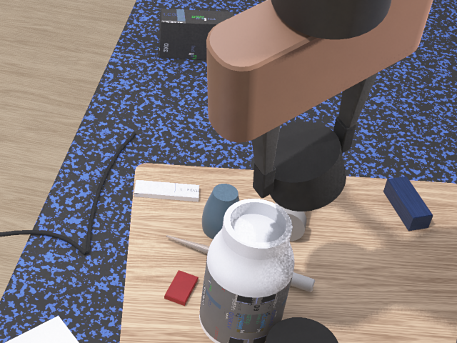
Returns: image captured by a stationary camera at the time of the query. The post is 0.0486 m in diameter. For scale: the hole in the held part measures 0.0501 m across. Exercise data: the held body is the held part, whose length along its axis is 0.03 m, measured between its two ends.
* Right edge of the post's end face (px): (290, 229)
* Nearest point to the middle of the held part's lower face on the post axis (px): (264, 190)
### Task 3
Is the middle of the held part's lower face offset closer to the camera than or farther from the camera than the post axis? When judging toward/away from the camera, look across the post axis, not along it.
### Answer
Farther
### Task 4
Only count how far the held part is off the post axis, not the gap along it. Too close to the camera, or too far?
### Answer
Too far.
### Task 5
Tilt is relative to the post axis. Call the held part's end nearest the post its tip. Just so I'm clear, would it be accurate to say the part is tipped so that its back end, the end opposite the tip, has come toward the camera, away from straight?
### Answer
Yes
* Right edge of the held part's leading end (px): (345, 181)
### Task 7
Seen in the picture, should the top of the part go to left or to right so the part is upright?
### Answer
right
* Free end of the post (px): (258, 221)
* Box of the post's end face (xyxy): [225, 198, 291, 246]
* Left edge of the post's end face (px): (225, 214)
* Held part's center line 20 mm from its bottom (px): (301, 161)
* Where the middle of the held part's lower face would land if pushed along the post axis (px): (299, 212)
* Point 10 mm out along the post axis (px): (260, 211)
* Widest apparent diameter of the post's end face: 66 px
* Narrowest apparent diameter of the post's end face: 46 px
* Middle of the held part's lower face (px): (306, 180)
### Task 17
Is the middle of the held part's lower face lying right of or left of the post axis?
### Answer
Right
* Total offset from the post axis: 32.6 mm
